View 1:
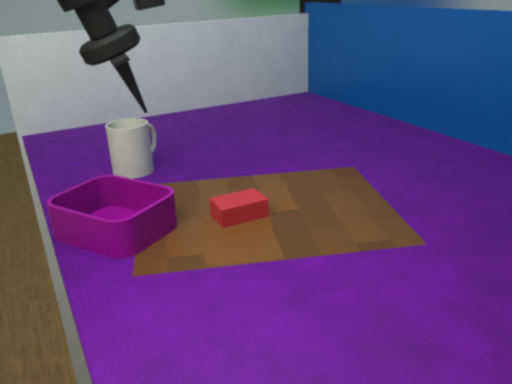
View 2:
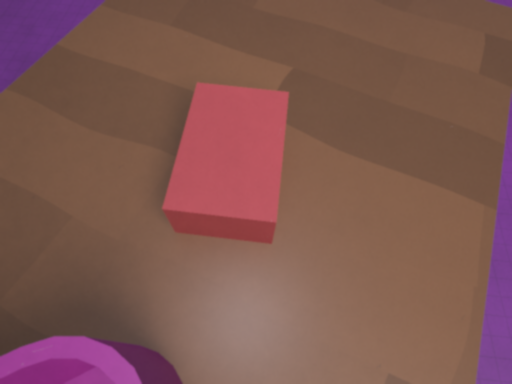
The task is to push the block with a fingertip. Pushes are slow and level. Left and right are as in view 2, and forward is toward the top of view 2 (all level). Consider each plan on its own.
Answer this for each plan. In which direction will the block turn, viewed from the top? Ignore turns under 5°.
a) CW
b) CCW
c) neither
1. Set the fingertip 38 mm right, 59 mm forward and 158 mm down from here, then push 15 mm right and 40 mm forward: c
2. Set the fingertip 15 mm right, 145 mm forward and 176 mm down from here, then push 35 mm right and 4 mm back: a
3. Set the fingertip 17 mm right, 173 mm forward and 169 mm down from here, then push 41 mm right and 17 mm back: a
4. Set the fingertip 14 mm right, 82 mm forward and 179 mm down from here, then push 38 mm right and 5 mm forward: b
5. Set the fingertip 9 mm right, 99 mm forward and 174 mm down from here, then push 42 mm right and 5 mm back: b
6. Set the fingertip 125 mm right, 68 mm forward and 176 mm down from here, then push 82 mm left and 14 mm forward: a
